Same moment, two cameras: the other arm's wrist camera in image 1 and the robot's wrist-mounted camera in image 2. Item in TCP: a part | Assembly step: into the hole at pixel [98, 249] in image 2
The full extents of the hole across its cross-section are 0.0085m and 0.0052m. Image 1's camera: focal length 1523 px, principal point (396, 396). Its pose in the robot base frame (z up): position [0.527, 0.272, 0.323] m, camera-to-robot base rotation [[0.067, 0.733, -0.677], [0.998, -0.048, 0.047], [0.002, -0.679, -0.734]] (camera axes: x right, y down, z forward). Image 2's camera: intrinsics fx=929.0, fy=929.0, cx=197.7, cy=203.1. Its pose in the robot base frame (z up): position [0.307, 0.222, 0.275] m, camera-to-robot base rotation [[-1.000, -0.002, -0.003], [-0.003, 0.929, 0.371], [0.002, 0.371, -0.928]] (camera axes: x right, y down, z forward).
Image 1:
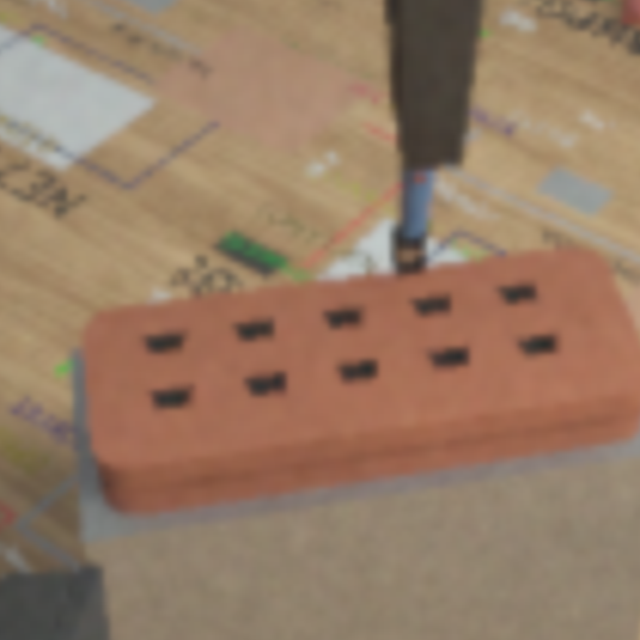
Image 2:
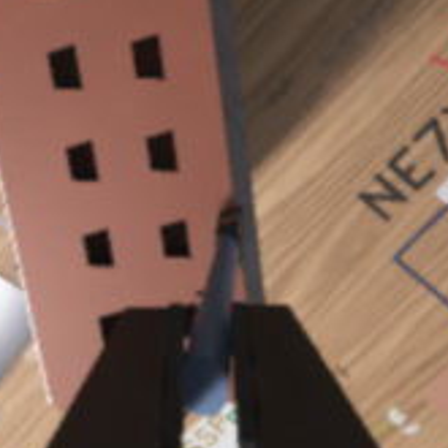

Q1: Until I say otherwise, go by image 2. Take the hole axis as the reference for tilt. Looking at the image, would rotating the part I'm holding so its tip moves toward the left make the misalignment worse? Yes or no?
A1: No

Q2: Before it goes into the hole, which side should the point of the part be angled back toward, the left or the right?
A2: It should be angled back toward the left.

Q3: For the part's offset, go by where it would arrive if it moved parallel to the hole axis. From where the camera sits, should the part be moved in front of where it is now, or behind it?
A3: behind
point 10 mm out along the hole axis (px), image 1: (450, 320)
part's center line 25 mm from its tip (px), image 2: (220, 287)
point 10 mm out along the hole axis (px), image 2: (92, 272)
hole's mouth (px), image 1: (449, 358)
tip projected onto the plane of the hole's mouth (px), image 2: (232, 221)
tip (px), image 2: (232, 222)

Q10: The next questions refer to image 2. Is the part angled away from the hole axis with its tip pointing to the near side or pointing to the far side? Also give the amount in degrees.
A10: 3° to the near side

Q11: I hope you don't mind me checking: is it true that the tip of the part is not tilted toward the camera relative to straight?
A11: No
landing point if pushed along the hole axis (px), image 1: (408, 269)
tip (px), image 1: (408, 267)
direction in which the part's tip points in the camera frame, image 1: [-0.05, 0.59, 0.80]
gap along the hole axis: 0 mm
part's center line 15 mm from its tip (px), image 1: (413, 216)

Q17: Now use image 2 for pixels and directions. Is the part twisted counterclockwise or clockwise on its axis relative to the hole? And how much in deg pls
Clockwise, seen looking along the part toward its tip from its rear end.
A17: 2° clockwise

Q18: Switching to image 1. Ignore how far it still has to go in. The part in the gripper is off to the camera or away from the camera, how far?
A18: Away from the camera, 25 mm.

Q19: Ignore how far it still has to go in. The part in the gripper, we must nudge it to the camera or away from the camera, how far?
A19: To the camera, 25 mm.
